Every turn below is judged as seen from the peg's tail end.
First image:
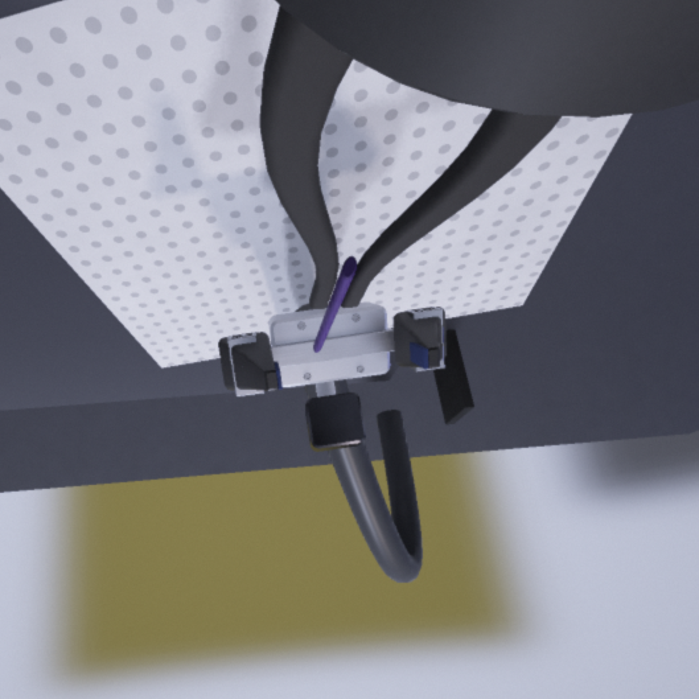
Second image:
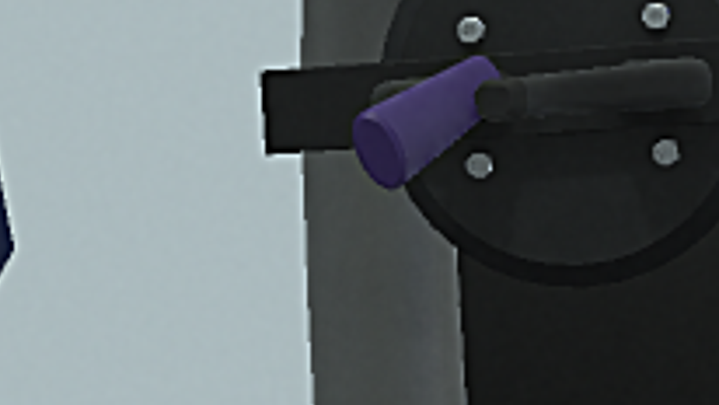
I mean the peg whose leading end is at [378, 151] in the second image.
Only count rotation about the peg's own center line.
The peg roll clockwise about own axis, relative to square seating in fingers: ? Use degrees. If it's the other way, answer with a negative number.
20.5
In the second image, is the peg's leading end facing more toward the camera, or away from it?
Toward
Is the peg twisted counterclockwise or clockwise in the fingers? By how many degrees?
Clockwise, 20.5°
